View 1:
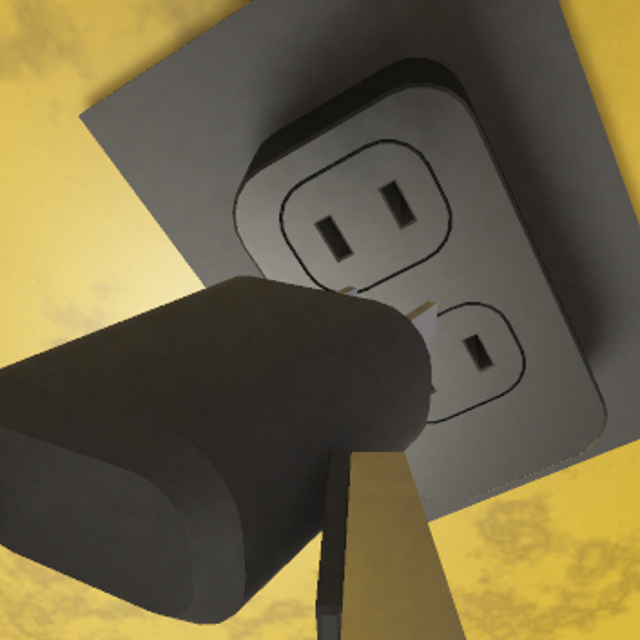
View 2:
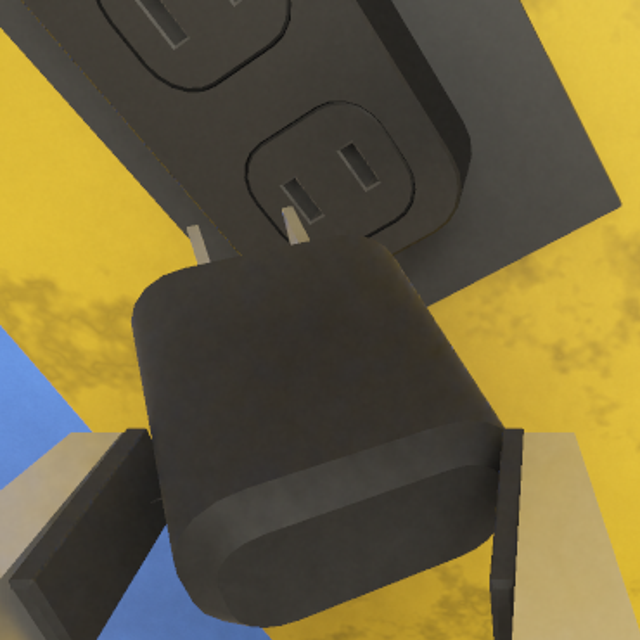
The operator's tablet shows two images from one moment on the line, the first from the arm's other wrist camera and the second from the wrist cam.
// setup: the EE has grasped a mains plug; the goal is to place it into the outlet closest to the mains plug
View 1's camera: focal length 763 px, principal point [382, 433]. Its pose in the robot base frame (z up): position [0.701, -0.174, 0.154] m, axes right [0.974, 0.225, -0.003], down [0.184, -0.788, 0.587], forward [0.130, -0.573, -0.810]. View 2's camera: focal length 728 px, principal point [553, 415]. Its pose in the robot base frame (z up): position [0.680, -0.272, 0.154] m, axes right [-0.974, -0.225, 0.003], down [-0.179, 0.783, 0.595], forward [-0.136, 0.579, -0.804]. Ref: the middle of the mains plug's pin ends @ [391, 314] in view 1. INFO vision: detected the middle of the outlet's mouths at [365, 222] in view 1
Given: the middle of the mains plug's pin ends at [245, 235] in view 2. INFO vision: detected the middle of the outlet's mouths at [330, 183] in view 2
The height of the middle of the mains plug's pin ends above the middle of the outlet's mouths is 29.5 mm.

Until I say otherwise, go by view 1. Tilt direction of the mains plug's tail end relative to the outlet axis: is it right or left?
Left
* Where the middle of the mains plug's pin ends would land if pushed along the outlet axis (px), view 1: [390, 237]
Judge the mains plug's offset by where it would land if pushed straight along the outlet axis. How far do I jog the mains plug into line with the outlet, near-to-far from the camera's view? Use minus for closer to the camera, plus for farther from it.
-2.7 mm
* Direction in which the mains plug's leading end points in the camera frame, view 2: [-0.46, -0.63, 0.62]
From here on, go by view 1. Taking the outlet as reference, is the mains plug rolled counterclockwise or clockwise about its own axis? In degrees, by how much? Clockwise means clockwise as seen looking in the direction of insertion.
Clockwise, 29°
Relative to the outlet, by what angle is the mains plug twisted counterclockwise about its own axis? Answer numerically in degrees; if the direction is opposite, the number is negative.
-29
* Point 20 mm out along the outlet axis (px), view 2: [299, 227]
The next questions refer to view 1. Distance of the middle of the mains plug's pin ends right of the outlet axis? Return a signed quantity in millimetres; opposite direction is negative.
4.4
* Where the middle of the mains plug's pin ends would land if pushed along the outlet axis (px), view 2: [302, 168]
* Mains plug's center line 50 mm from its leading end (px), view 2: [344, 475]
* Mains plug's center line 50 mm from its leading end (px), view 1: [147, 466]
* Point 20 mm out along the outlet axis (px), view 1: [363, 269]
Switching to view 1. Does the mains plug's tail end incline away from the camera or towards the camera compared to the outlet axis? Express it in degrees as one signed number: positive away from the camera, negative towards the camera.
-8
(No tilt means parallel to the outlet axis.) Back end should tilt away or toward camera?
away
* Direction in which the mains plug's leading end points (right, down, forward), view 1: [0.46, -0.40, 0.79]
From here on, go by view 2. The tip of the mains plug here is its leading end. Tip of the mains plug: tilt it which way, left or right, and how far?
27° to the right
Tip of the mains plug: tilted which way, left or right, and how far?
27° to the left
